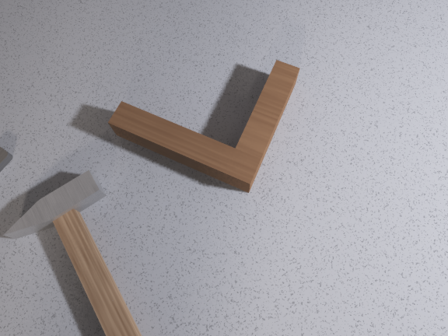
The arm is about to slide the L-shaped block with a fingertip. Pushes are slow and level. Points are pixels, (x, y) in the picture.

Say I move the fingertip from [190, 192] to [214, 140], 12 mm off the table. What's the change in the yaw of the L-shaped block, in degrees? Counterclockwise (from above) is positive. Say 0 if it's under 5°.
0
